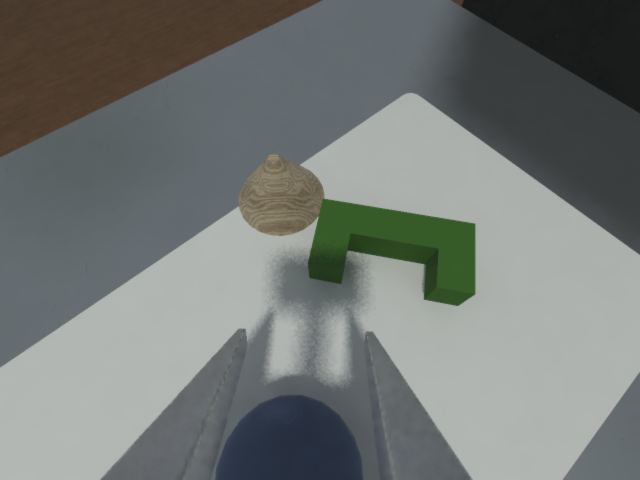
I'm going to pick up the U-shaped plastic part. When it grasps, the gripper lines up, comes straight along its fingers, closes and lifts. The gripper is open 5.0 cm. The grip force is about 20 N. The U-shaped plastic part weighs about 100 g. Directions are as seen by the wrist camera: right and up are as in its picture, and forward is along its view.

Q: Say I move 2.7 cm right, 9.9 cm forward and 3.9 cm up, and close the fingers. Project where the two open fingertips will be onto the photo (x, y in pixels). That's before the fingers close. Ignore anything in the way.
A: [314, 243] and [383, 244]

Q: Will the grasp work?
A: No.

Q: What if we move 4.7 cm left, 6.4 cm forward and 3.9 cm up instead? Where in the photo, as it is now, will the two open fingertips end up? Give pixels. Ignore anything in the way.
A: [194, 244] and [274, 245]

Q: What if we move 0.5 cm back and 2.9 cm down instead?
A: [244, 410] and [366, 413]
